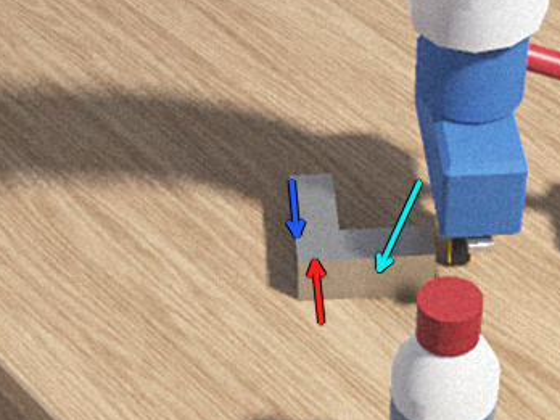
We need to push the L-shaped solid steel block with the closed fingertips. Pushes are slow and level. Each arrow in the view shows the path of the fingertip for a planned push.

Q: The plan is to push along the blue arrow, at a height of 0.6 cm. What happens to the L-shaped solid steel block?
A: It slides, and turns counterclockwise by about 15° (seen from above).
